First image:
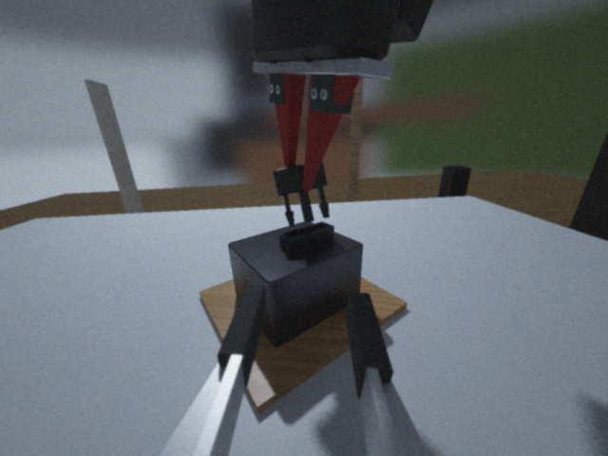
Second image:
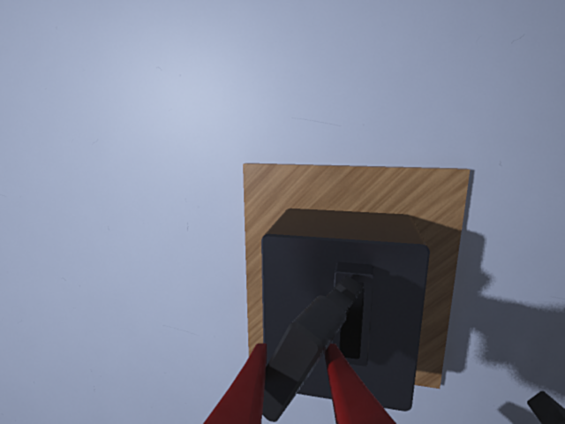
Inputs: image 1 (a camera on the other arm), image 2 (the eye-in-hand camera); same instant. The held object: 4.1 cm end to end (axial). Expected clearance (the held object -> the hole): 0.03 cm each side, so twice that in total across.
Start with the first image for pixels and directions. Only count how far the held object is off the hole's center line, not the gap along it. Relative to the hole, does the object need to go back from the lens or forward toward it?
Forward toward the lens, 7.9 mm.
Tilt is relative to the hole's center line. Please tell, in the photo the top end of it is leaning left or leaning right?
left
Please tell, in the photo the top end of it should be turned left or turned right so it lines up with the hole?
right
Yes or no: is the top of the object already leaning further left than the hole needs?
yes
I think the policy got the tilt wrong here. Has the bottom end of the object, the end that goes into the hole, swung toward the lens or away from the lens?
toward
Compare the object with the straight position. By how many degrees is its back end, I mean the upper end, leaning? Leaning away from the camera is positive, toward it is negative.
+14°
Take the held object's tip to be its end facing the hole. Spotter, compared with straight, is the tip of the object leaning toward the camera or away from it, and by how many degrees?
Toward the camera, 14°
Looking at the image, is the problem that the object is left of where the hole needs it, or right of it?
It's right of it.
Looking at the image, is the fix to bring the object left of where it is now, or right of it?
The fix is to bring it left.
